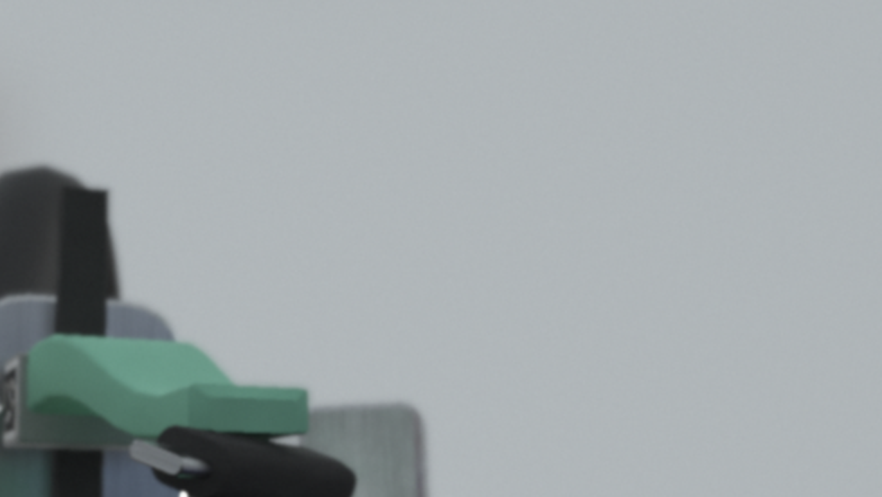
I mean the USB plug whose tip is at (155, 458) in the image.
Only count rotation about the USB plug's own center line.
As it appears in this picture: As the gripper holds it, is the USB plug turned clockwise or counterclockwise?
clockwise
